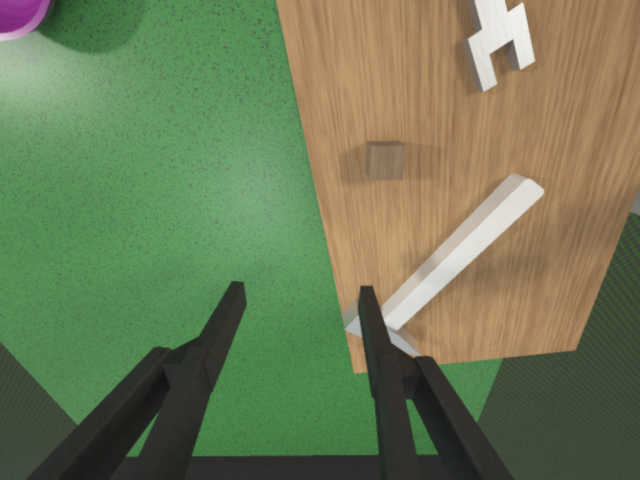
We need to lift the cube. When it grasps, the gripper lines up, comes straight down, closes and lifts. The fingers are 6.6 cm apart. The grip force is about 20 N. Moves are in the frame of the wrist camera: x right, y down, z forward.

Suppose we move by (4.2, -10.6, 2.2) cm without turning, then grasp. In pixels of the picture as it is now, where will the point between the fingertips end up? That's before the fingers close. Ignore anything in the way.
(368, 130)

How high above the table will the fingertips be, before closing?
1.2 cm

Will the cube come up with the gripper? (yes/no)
no
